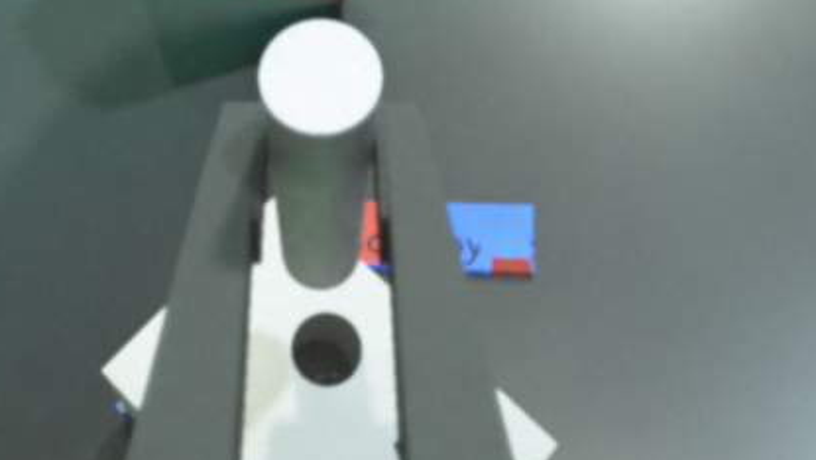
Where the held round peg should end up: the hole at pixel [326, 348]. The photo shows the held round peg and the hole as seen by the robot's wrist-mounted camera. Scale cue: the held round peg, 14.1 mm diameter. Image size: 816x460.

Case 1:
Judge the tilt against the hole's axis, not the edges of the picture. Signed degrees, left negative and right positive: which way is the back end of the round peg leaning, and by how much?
-3°

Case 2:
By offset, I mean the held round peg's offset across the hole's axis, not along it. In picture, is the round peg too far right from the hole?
No

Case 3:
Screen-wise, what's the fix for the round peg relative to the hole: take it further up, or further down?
Take it further down on the screen.

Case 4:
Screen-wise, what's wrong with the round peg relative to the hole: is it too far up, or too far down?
It's too far up on the screen.

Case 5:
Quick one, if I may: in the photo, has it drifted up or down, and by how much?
Up, 9.8 mm
